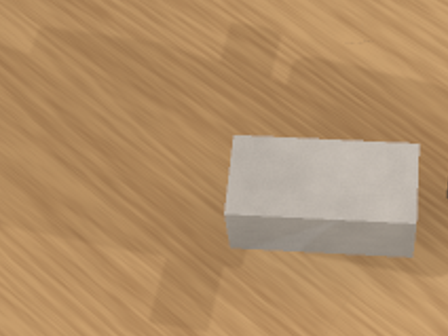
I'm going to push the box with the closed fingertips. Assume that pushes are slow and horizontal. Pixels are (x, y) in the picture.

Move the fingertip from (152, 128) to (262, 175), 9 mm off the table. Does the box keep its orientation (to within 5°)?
Yes.

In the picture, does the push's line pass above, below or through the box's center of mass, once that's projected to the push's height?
Through it
